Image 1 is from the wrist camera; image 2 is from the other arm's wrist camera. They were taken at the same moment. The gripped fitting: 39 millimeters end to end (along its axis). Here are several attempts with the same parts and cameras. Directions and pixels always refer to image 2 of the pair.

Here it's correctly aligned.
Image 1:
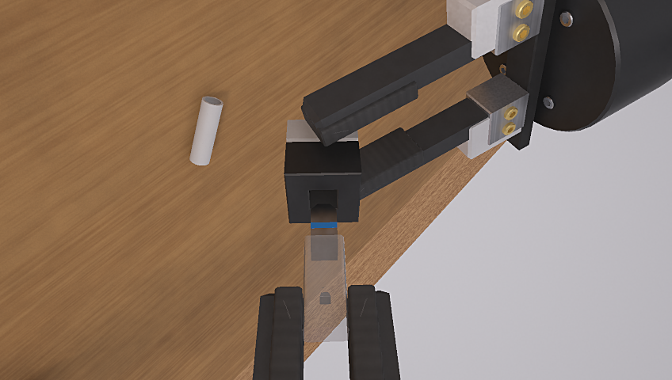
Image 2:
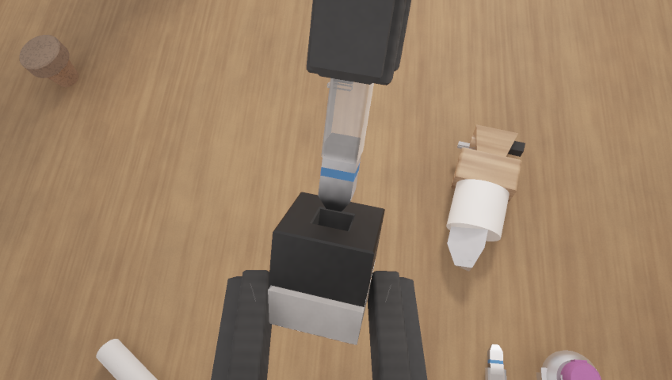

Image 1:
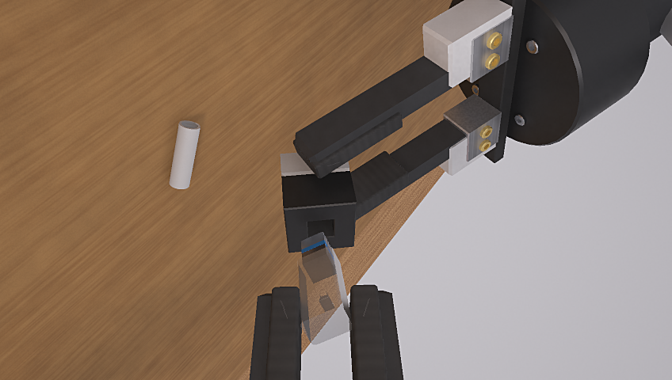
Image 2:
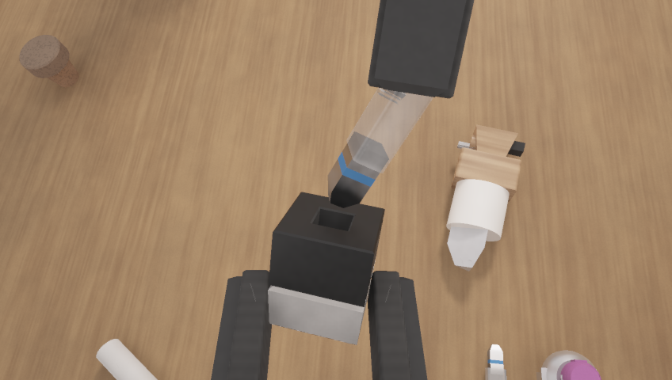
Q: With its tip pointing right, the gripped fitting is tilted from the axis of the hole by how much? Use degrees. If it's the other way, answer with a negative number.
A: -22

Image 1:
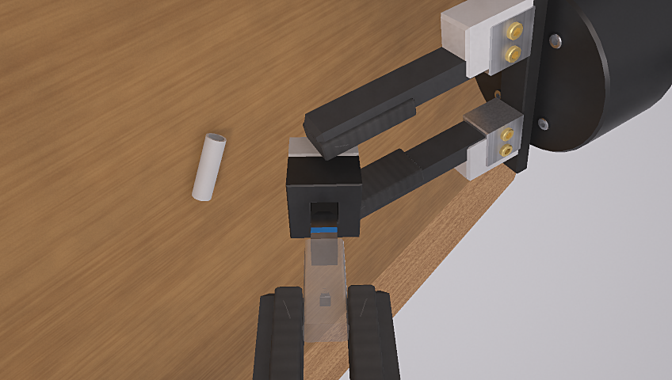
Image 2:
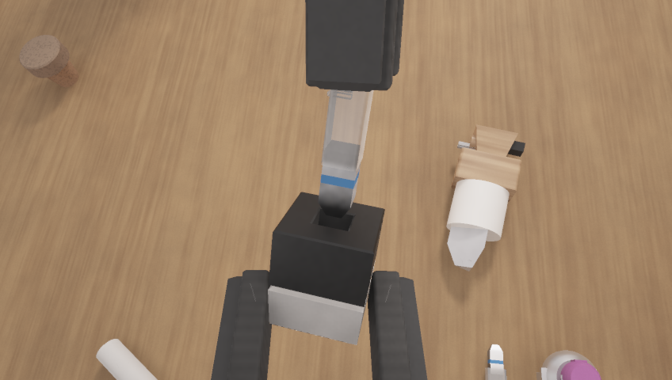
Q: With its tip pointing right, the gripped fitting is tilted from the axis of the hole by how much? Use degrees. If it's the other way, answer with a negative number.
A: 0

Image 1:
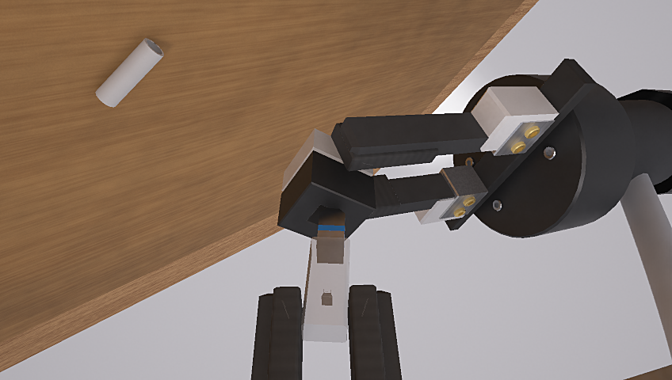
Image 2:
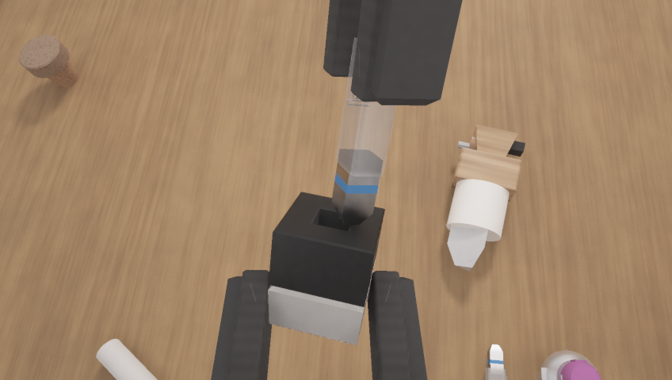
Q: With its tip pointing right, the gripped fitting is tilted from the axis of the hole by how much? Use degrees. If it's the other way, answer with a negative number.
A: -1

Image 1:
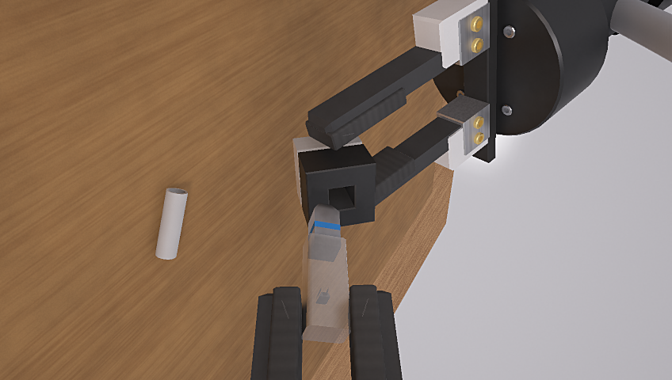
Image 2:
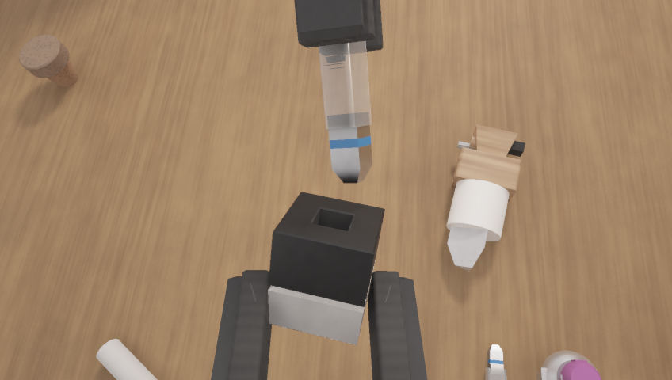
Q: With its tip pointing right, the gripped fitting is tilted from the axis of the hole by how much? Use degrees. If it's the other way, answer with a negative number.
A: 13
